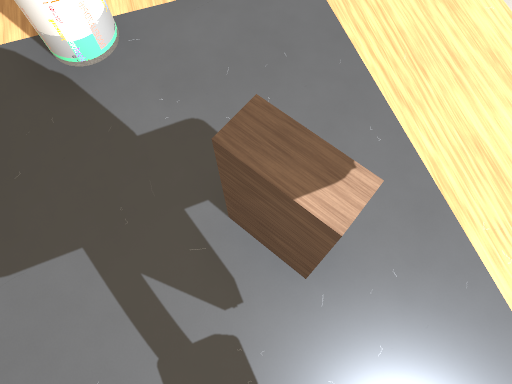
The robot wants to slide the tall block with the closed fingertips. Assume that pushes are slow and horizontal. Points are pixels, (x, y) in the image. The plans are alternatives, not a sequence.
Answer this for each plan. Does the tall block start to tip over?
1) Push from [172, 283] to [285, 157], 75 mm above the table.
Yes.
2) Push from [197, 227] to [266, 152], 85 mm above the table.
Yes.
